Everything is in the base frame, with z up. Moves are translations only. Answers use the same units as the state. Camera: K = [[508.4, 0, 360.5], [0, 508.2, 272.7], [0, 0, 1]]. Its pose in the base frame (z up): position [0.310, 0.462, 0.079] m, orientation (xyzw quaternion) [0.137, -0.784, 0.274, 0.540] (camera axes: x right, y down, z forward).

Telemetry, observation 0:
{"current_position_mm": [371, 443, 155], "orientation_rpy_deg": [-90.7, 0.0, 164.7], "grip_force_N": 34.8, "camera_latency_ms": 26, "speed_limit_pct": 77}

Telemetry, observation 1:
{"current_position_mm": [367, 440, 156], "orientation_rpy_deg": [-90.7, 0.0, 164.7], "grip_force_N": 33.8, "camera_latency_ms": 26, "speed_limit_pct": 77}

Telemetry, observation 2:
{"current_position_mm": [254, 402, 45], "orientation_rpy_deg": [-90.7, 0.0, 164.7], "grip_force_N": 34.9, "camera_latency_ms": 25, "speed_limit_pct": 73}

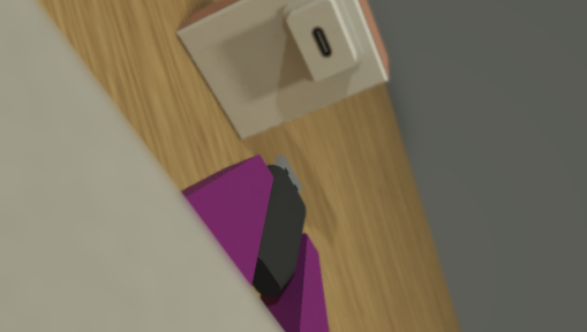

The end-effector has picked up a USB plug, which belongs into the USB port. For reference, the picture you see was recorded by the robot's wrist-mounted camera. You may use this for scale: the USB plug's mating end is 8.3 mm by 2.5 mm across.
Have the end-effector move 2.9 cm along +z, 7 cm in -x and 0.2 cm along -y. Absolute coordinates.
[184, 400, 74]
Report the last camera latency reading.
25 ms
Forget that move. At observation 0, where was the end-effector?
[371, 443, 155]
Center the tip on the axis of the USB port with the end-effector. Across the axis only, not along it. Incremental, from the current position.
[0, 0, 0]
